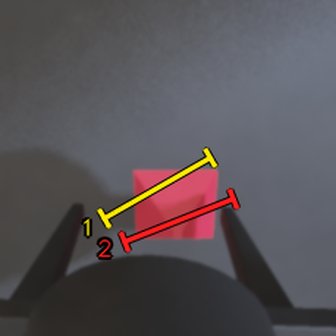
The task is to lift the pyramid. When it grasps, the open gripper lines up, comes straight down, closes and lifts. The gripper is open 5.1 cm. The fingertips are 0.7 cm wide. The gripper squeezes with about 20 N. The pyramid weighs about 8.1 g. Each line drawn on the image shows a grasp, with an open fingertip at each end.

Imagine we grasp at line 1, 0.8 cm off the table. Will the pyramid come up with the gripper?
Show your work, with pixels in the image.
Open fingertips: (104, 218) and (210, 157)
Way in: clear.
The fingers overlap it by 0.2 cm from their tips.
They meet a corner or a slope.
That's too steep for friction to hold.
Answer: No
